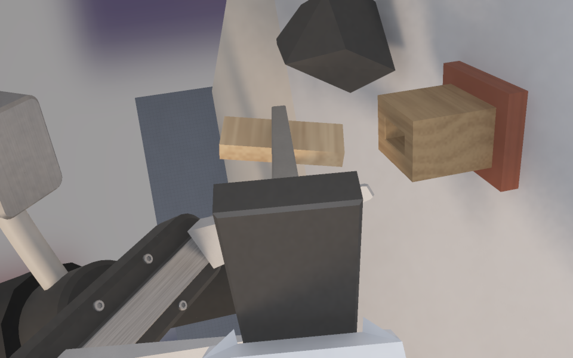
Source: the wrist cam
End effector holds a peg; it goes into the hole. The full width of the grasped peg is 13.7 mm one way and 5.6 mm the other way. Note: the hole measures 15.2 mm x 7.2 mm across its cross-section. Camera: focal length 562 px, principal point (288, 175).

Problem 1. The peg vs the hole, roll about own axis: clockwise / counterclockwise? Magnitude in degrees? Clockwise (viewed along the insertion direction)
clockwise, 19°
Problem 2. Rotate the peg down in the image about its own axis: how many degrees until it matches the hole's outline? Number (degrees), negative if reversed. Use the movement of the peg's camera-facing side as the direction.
-19
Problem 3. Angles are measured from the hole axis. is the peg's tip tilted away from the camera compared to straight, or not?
no
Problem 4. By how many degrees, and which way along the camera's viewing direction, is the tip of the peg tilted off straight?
9° toward the camera
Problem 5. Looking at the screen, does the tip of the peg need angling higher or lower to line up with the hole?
Higher
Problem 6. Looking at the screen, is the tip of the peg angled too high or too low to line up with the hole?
Too low
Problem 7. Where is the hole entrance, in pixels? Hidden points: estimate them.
(394, 136)
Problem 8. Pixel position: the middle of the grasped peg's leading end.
(342, 145)
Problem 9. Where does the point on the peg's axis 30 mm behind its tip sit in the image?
(244, 138)
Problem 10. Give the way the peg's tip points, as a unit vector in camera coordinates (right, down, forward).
[1.00, 0.07, 0.02]
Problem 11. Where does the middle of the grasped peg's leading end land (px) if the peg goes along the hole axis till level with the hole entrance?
(393, 136)
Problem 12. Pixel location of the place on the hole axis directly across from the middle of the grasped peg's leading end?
(343, 145)
